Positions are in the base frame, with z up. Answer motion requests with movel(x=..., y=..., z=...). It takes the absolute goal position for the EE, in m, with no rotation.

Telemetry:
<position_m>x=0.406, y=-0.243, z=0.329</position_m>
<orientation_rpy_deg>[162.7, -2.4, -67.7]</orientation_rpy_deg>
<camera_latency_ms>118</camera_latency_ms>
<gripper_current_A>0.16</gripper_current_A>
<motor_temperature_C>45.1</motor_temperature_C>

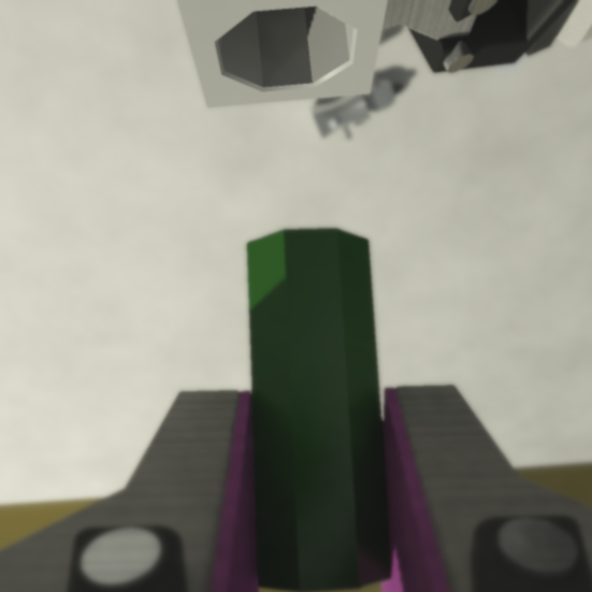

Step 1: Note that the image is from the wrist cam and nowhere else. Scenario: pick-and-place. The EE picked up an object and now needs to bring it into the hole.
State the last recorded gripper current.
0.16 A
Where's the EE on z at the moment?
0.329 m
